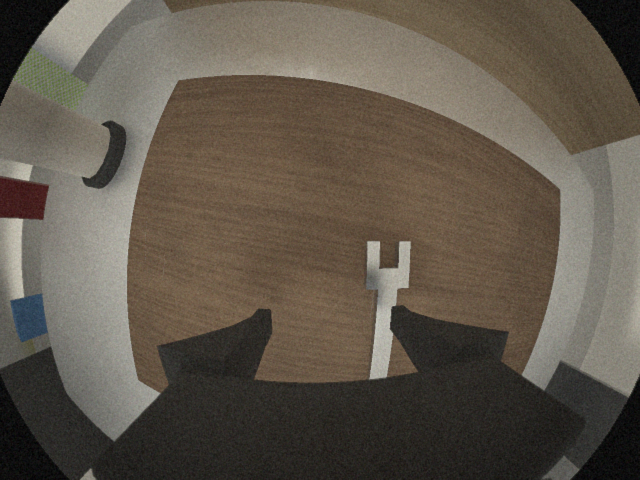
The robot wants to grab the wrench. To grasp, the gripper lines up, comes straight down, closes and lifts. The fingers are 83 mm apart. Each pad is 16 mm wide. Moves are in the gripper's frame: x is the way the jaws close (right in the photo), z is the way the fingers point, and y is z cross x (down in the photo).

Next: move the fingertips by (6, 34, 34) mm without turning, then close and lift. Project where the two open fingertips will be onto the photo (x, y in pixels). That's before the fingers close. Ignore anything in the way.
(289, 342) and (381, 338)

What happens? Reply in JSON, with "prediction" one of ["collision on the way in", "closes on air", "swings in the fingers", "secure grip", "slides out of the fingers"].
{"prediction": "collision on the way in"}

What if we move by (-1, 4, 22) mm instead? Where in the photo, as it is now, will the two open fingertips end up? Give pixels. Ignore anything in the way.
(275, 315) and (379, 313)

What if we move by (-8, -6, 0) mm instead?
(259, 313) and (379, 311)
